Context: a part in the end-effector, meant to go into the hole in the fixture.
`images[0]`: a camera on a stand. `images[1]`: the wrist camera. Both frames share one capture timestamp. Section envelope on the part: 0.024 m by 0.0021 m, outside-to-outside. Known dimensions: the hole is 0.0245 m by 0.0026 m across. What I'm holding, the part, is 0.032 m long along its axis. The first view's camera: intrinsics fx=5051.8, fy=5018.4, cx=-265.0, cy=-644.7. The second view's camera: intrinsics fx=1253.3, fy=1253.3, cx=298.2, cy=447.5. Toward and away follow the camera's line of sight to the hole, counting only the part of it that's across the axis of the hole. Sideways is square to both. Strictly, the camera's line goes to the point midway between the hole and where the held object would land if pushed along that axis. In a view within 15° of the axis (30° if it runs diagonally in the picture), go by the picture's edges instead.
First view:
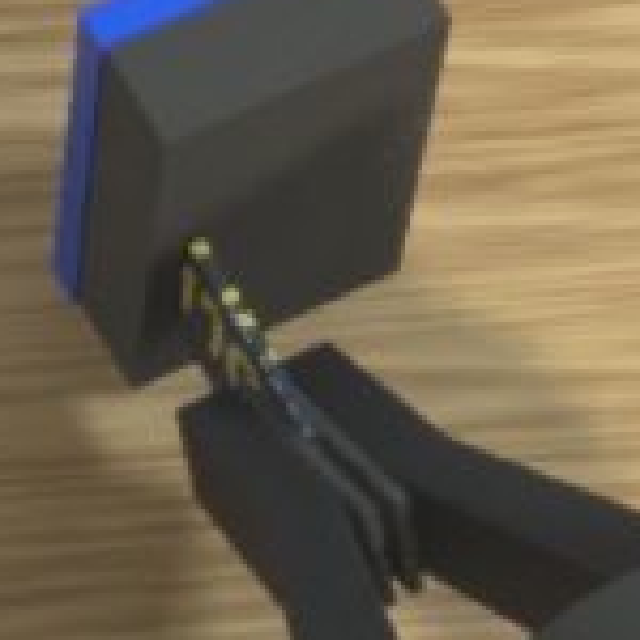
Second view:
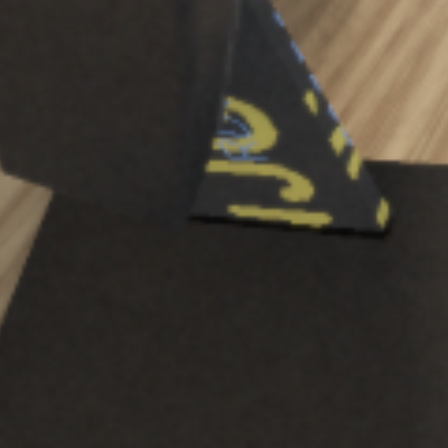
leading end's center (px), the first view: (188, 282)
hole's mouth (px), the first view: (188, 281)
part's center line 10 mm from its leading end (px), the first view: (224, 341)
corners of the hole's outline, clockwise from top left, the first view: (186, 240), (203, 232), (190, 320), (173, 328)
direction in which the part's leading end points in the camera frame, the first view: [-0.44, -0.70, 0.56]
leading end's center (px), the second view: (273, 212)
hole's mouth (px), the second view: (272, 214)
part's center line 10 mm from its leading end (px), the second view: (230, 154)
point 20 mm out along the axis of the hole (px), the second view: (180, 88)
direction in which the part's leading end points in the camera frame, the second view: [0.36, 0.36, 0.86]
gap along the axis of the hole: 0.2 mm
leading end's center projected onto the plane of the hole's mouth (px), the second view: (274, 213)
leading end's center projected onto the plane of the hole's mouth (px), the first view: (187, 281)
